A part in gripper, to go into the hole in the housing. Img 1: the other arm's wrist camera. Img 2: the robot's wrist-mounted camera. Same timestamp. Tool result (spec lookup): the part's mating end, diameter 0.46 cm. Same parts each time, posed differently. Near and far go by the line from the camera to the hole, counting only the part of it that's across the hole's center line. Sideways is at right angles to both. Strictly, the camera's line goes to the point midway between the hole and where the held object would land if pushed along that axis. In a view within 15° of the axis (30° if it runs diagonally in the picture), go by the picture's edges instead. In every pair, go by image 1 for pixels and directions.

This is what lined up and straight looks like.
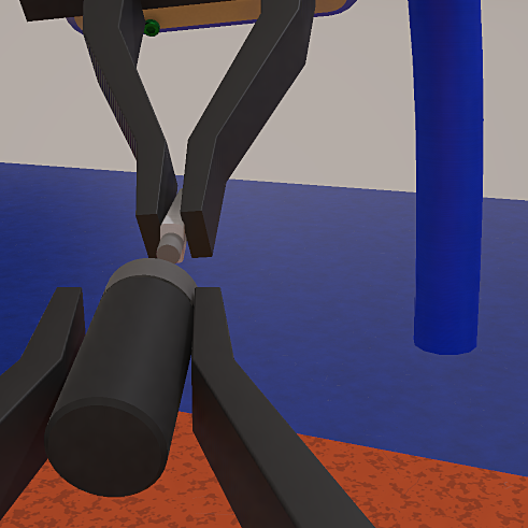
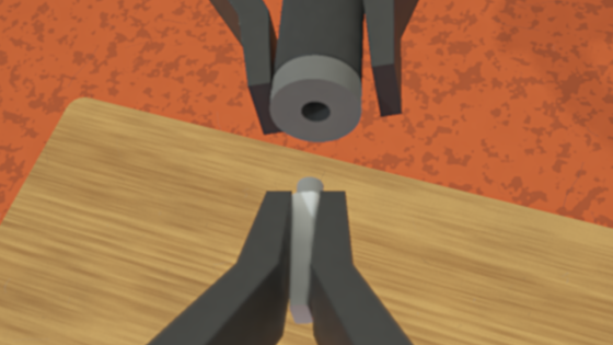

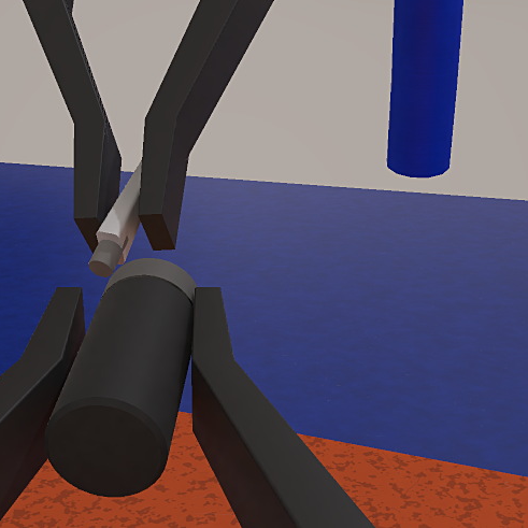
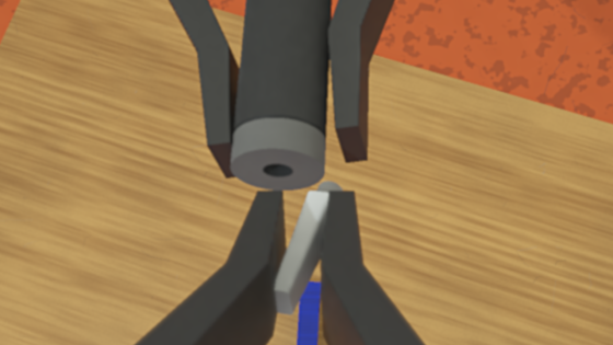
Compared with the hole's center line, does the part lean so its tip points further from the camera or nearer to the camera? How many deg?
Further, 25°
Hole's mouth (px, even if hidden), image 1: [153, 301]
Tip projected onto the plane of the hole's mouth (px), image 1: [93, 284]

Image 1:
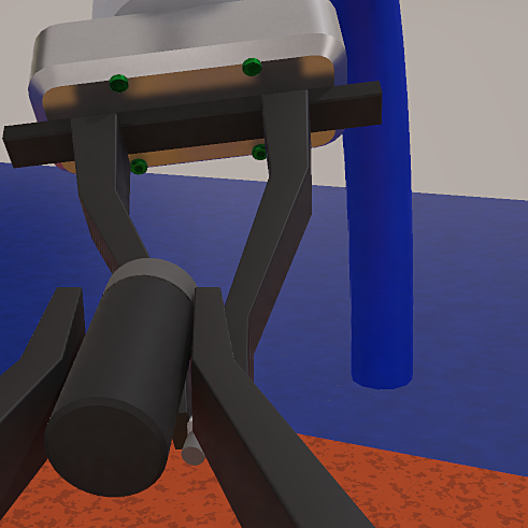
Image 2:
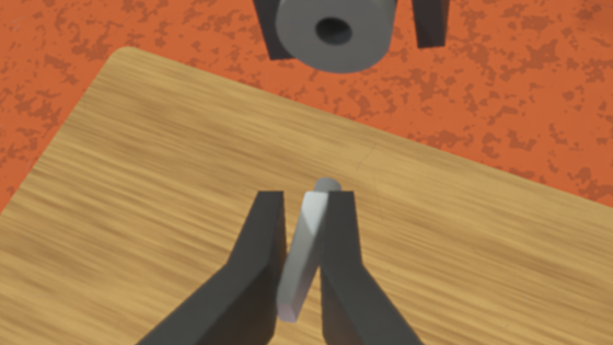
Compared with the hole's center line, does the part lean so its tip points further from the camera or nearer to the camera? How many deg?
Further, 2°
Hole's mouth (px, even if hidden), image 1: [153, 301]
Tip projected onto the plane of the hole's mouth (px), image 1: [192, 459]

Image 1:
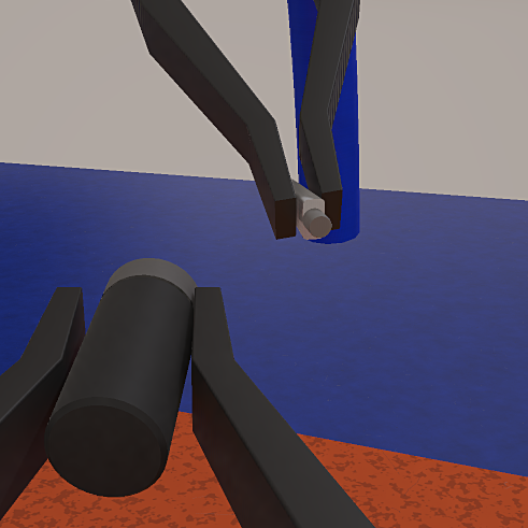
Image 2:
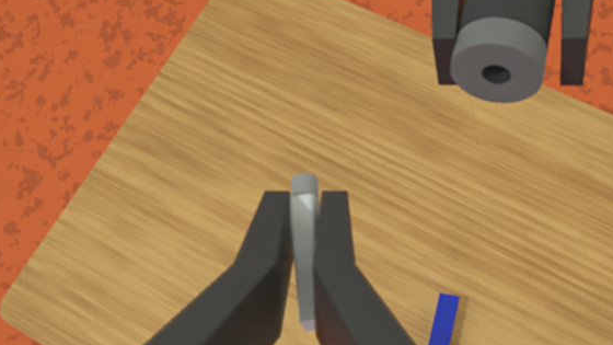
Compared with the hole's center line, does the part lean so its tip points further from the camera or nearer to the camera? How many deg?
Nearer, 10°
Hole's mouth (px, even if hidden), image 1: [153, 301]
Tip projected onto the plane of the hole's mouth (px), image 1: [320, 297]

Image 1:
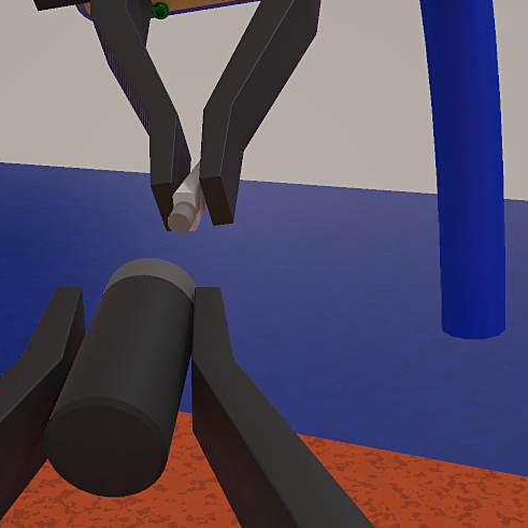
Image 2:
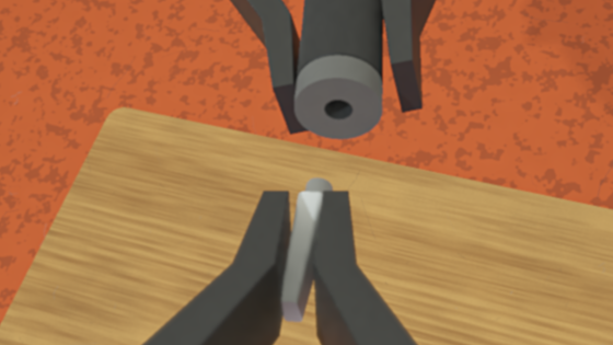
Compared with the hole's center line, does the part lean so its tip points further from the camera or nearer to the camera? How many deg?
Further, 5°
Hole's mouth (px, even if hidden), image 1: [153, 301]
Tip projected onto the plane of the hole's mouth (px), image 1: [160, 279]
